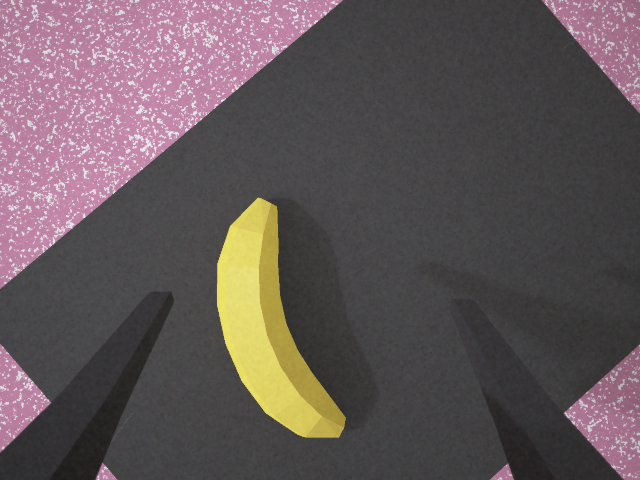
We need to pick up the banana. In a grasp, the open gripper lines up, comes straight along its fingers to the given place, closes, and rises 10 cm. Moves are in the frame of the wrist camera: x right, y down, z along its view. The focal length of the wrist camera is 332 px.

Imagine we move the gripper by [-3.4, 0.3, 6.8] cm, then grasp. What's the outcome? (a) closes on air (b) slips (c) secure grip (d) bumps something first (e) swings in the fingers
c
